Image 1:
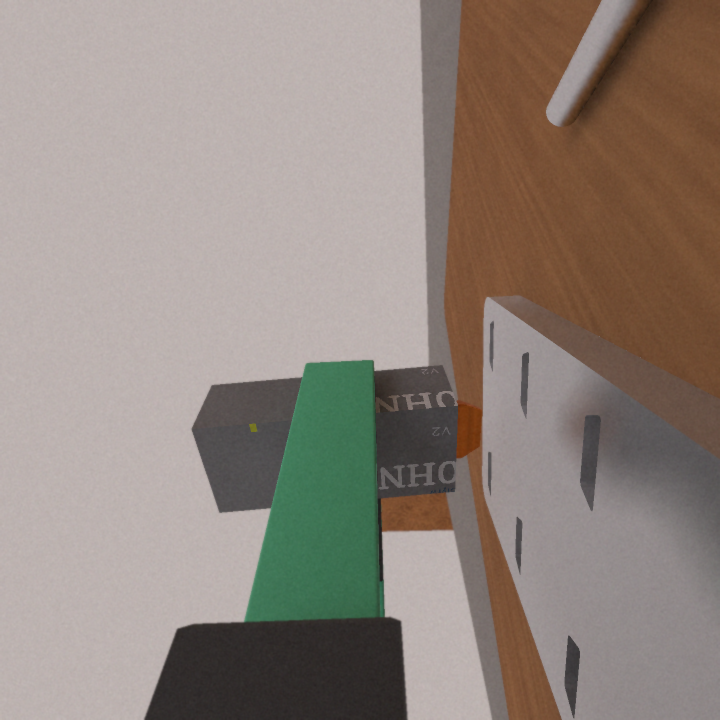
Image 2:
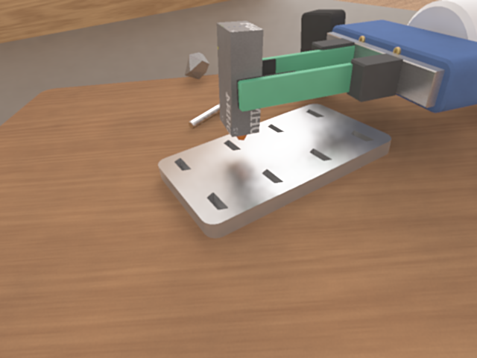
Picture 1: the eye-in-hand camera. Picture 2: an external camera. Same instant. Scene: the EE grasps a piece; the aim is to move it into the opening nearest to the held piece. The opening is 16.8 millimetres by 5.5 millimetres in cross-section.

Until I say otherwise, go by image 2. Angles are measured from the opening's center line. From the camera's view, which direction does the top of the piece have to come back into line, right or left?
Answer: Left
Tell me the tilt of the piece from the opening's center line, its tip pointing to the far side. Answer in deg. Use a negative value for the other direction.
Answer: -1.2
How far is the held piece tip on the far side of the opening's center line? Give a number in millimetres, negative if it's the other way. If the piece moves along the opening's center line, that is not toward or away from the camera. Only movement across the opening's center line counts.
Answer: -9
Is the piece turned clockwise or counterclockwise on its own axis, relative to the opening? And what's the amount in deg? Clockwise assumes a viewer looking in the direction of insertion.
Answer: 13.7° clockwise
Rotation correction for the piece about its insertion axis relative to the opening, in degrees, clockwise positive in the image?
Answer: -13.7
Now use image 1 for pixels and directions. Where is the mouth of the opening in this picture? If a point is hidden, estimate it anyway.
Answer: (524, 383)
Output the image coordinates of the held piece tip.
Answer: (479, 424)
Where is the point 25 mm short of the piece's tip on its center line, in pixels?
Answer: (378, 433)
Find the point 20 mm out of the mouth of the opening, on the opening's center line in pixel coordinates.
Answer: (441, 386)
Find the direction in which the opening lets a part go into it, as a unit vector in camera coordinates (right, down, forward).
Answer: [1.00, -0.05, -0.06]
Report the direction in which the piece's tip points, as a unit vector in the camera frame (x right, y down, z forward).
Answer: [1.00, -0.09, 0.01]
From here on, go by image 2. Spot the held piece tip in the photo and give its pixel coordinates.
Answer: (239, 136)
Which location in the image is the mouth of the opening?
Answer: (231, 145)
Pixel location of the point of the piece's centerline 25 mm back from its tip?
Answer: (239, 99)
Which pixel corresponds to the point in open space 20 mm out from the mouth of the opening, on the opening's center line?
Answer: (228, 118)
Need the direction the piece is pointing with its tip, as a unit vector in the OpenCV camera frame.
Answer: [0.00, 0.82, 0.57]
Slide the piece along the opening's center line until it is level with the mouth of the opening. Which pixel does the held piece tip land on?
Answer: (240, 151)
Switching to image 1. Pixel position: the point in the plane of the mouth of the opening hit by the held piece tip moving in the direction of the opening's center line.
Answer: (523, 423)
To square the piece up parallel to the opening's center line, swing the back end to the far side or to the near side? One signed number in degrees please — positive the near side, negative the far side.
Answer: -3.8
